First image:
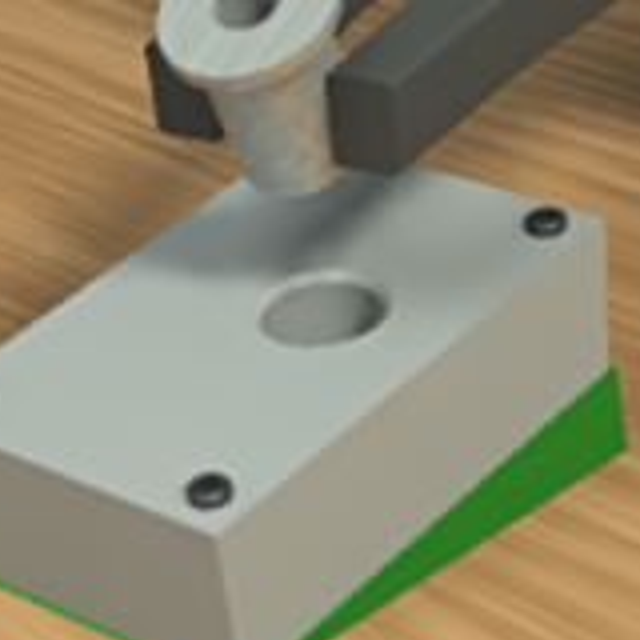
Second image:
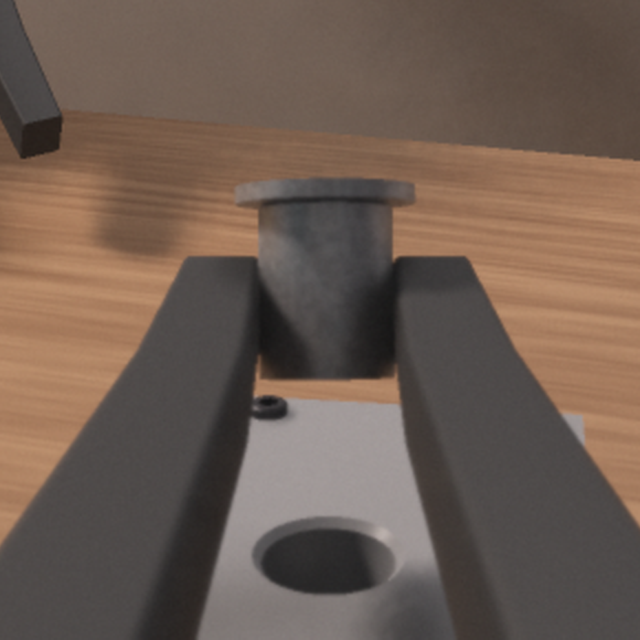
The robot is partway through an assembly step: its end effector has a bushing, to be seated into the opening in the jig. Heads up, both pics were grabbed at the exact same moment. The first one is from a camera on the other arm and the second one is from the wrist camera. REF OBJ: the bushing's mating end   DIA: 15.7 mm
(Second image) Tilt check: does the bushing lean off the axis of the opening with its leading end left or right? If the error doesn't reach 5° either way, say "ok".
ok
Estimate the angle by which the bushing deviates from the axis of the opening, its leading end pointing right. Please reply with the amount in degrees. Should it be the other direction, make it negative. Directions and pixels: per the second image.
0.7
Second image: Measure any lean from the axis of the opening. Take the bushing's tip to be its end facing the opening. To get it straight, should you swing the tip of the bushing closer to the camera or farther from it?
farther
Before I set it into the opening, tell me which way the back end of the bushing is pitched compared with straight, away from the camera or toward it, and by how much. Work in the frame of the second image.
Away from the camera by 20.9°
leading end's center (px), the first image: [302, 144]
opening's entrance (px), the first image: [321, 307]
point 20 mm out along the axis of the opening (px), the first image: [303, 160]
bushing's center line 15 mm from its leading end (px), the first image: [265, 50]
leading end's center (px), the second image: [327, 378]
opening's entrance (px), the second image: [328, 553]
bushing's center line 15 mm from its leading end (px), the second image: [325, 247]
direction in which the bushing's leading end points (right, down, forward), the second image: [0.01, 0.99, -0.15]
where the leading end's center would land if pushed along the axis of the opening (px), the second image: [327, 553]
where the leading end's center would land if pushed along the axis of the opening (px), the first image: [322, 308]
